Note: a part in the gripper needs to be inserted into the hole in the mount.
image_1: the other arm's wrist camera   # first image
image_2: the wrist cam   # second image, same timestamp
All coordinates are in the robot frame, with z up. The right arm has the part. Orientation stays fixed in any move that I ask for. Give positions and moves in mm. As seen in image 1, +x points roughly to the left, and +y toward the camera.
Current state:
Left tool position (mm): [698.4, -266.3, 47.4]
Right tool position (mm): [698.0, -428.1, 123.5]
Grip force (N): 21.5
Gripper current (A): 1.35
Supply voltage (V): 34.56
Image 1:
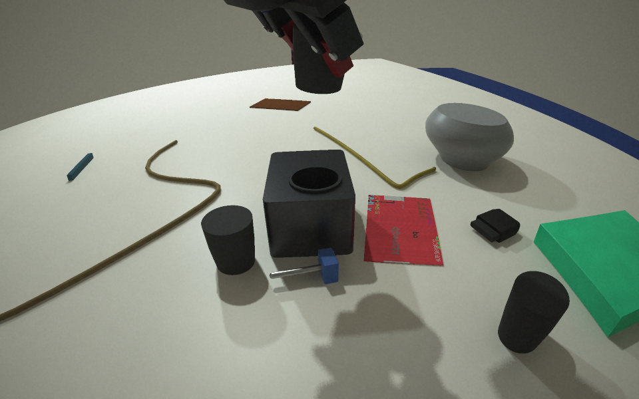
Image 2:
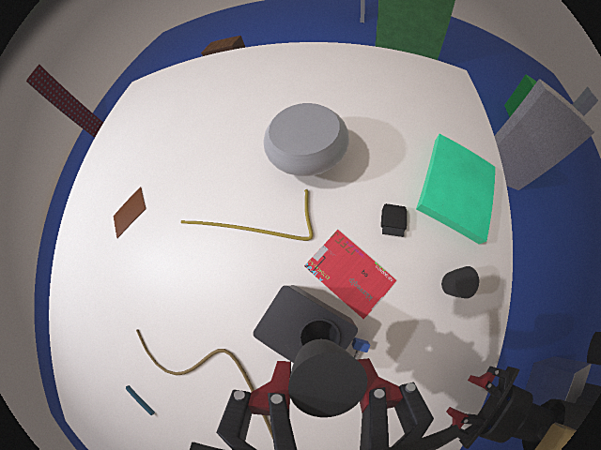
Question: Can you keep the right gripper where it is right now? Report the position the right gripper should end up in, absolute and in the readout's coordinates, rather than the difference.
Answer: [698.0, -428.1, 123.5]
